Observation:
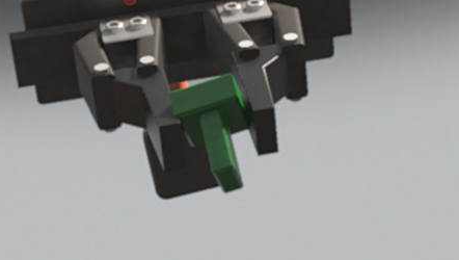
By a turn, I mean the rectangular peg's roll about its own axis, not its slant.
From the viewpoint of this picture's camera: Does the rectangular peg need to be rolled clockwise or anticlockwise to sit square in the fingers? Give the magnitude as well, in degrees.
14° clockwise
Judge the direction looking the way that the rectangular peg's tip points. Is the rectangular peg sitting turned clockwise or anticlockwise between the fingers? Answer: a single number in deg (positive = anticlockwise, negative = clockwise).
-14
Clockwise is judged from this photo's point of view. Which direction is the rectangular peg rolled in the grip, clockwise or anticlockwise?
anticlockwise
